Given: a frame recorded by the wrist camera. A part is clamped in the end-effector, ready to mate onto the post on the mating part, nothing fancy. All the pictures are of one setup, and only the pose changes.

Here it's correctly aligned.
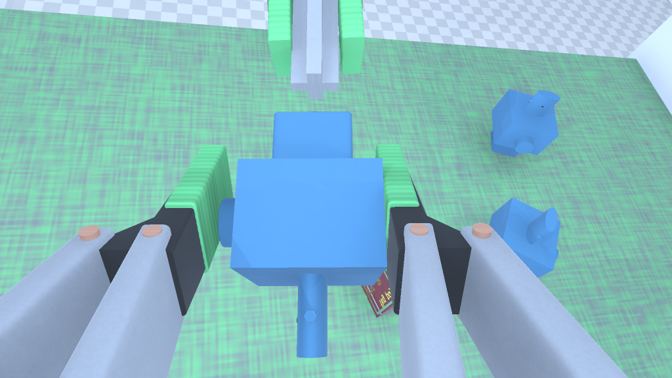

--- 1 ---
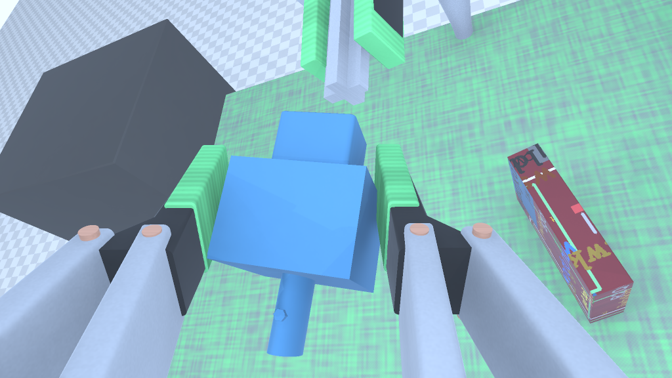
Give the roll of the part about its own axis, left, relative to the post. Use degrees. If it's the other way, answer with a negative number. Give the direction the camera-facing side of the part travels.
-27
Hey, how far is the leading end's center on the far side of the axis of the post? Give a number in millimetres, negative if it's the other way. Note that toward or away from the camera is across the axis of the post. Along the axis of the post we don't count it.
-7.2
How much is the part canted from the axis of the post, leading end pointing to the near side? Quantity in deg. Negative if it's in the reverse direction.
2
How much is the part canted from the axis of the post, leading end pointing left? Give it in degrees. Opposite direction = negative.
-6
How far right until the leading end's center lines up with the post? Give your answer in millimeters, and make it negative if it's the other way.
6.5

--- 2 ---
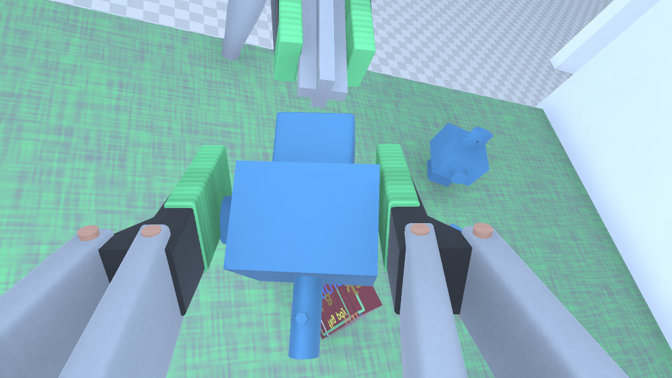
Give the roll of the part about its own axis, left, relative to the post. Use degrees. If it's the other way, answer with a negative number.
16
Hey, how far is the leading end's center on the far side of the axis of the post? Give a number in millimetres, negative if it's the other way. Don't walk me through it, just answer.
2.1
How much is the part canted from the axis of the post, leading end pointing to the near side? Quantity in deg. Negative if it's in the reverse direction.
6
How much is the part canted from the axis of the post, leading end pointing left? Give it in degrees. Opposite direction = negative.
-4
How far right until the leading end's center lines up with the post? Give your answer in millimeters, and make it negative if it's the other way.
1.5

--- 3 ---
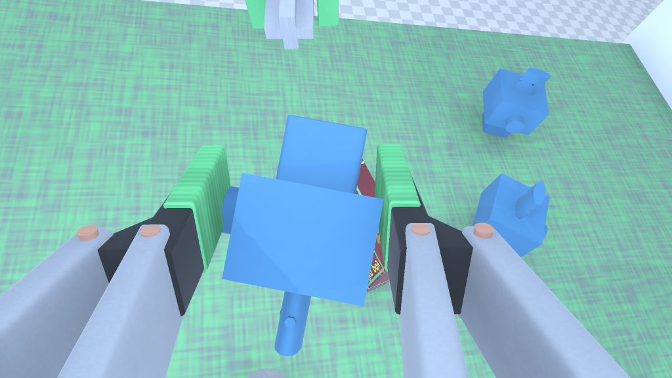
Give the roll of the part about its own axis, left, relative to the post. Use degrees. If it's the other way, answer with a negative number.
0
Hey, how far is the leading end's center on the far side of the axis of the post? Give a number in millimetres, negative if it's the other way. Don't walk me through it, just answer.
1.7
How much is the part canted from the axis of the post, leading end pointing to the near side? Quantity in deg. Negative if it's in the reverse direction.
19
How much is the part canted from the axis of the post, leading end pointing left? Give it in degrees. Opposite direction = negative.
-10
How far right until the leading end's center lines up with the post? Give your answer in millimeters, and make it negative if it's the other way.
-15.1

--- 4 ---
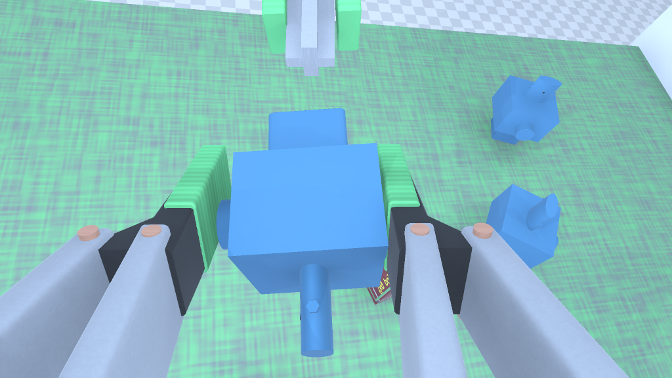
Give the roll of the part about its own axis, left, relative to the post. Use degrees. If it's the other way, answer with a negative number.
2
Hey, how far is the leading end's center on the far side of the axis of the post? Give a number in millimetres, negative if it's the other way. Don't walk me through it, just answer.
8.7
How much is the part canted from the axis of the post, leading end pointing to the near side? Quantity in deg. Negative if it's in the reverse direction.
-8
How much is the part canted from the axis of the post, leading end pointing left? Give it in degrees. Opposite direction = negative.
2
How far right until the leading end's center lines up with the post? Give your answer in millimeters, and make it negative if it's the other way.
-0.2

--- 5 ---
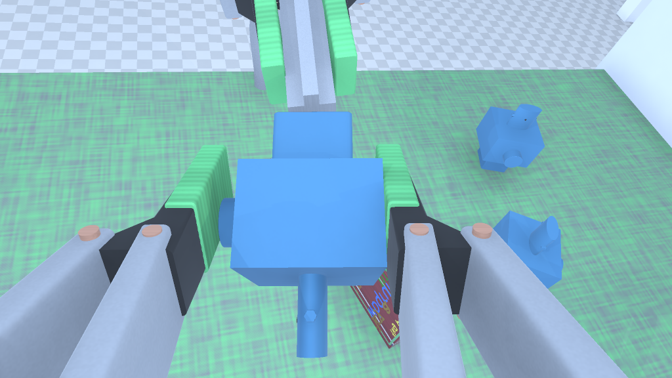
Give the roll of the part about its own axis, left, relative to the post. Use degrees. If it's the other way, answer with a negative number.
0
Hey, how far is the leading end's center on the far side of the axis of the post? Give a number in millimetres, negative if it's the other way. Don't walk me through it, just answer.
-0.1
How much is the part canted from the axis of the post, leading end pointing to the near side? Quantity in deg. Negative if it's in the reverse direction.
5
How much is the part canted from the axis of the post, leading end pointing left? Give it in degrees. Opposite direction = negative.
-6
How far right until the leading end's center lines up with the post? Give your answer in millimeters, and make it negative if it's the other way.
-0.1

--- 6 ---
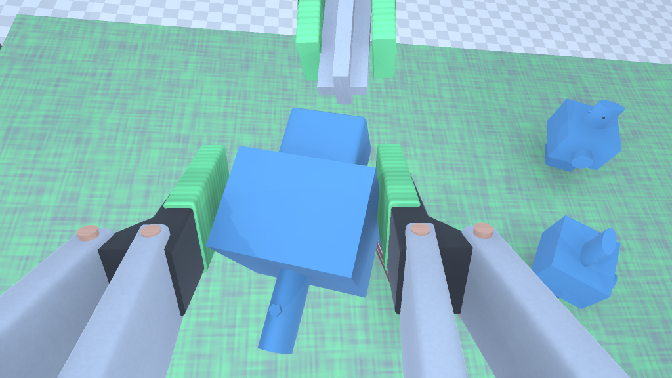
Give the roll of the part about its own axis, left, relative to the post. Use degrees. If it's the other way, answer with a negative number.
3
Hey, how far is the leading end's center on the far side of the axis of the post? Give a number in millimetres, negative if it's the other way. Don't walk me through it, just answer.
5.9
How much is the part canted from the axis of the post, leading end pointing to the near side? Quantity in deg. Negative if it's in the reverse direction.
2
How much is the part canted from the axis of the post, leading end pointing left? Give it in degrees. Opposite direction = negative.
-9
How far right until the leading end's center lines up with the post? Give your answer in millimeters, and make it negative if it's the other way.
2.2

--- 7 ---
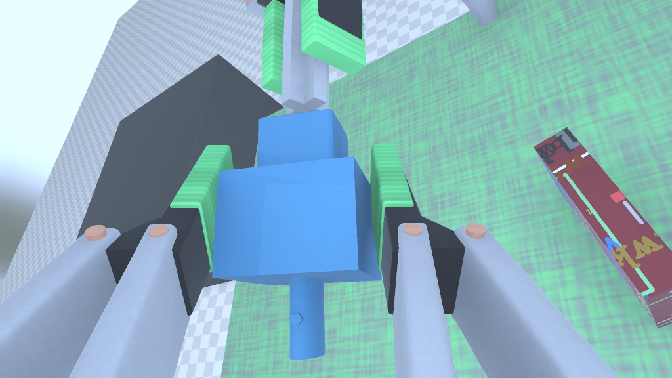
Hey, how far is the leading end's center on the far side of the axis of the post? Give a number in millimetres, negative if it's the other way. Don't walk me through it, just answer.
-0.1
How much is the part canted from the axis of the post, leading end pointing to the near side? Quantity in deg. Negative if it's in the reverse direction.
3
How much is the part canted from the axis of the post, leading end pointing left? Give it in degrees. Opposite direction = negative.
2
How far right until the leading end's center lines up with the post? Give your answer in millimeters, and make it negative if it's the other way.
0.0
